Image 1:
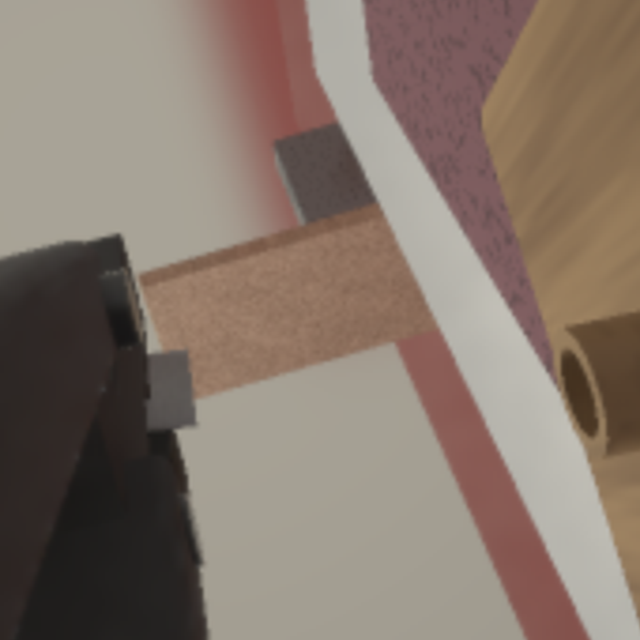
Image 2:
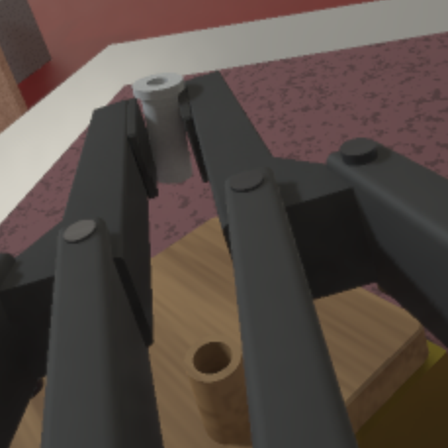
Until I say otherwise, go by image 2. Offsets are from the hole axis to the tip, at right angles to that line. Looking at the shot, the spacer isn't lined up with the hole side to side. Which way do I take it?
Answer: Left
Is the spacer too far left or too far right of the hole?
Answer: right
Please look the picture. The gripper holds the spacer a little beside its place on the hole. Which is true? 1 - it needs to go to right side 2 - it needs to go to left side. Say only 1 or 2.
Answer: 2
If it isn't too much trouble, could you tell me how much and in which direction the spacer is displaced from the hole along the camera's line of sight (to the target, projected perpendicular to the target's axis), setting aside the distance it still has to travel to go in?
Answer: 13.0 mm away from the camera
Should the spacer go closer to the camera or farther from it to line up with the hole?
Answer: Closer
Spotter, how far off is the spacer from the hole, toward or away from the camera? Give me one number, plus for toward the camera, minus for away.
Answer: -13.0 mm
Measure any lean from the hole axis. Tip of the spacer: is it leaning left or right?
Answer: Left.
